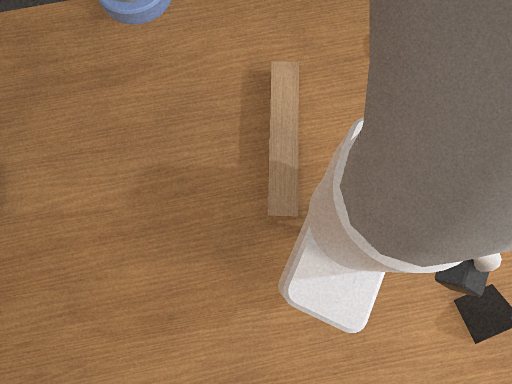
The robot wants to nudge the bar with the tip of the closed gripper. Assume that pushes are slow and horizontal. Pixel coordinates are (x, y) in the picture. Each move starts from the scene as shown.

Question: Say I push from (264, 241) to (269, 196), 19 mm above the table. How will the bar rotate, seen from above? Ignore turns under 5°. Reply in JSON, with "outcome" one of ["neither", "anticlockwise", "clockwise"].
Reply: {"outcome": "neither"}

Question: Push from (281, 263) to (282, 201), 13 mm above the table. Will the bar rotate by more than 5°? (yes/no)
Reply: no

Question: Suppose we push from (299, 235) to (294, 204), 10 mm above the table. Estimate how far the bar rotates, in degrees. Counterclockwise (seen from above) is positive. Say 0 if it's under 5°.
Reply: 0
